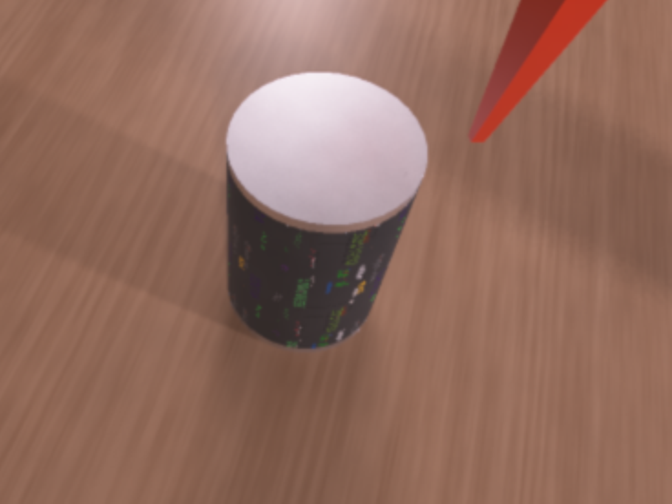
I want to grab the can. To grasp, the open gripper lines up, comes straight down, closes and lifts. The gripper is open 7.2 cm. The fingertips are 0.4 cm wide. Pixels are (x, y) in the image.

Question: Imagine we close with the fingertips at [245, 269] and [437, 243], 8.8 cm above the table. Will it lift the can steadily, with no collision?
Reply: No.
